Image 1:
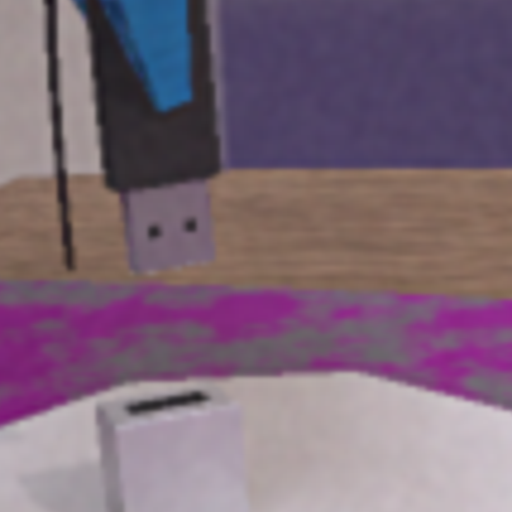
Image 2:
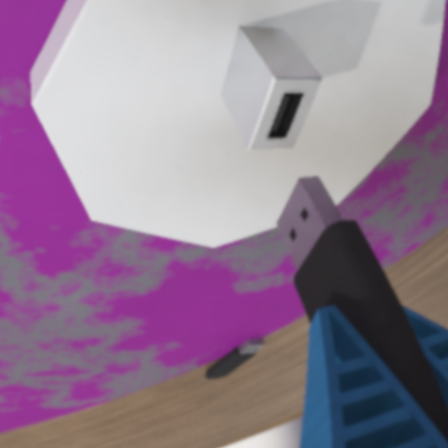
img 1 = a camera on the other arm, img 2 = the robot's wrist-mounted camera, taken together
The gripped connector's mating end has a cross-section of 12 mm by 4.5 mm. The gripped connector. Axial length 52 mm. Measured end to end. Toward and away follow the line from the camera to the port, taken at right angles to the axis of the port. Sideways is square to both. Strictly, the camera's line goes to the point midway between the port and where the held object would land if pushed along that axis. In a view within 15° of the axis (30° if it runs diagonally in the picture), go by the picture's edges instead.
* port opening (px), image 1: [166, 403]
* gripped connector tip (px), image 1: [172, 265]
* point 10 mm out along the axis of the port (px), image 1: [161, 340]
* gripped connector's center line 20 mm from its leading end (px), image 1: [157, 125]
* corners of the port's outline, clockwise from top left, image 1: [122, 405], [199, 391], [210, 400], [132, 415]
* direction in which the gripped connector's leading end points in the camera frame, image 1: [0.06, 0.93, 0.36]
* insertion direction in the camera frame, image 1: [0.01, 0.93, 0.36]
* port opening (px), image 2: [285, 116]
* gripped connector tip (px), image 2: [296, 199]
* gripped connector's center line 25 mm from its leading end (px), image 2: [354, 317]
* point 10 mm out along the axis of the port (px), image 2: [303, 147]
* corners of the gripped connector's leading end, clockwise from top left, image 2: [298, 176], [318, 174], [294, 220], [274, 223]
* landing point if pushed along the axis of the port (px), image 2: [254, 117]
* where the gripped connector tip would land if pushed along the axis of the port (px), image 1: [183, 417]

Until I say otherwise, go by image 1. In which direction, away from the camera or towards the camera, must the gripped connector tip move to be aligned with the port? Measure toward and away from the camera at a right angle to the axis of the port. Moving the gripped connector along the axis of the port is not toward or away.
away

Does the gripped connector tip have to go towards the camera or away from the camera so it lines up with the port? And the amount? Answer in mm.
away, 7 mm

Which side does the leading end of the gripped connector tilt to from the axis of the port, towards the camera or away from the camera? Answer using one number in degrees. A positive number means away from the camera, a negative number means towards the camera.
-1

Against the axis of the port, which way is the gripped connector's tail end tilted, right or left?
left

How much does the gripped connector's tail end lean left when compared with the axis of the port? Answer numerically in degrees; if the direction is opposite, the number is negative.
+2

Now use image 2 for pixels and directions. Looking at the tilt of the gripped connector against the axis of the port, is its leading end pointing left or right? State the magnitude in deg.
left, 2°

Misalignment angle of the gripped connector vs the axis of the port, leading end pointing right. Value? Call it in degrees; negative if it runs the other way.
-2
